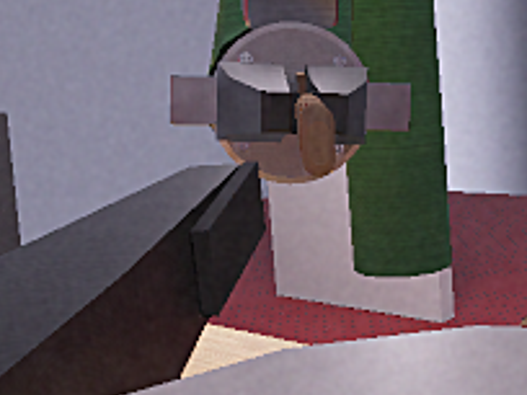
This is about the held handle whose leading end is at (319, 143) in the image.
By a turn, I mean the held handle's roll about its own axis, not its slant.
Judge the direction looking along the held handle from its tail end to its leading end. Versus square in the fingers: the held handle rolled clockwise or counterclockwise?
clockwise
